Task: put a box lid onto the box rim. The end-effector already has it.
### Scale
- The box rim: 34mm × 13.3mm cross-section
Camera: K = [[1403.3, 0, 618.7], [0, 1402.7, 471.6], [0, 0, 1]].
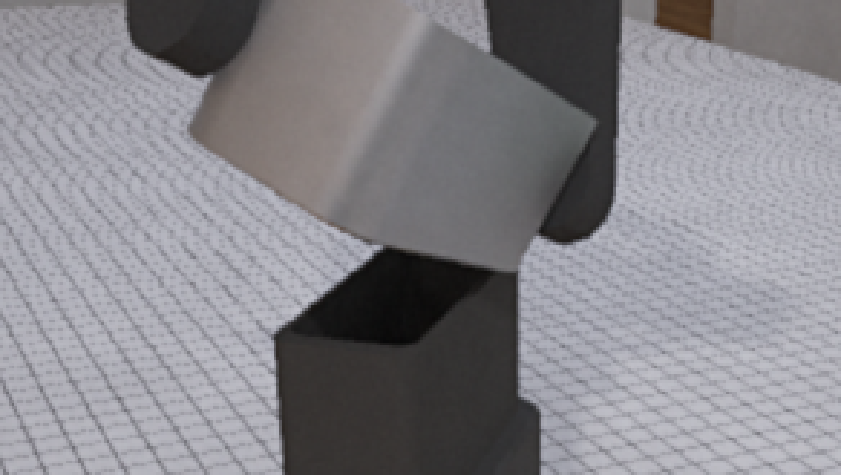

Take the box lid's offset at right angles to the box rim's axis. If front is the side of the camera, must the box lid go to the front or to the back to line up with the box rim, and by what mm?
To the back, 6 mm.
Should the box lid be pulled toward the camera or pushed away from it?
pushed
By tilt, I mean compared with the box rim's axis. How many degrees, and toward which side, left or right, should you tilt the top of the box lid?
29 degrees, left
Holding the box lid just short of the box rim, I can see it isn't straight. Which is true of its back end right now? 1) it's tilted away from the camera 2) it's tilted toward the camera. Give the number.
1
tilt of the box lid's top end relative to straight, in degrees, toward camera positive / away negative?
-9°
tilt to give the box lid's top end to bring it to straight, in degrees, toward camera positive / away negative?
+9°
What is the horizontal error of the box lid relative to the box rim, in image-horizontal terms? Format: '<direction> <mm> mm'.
left 3 mm
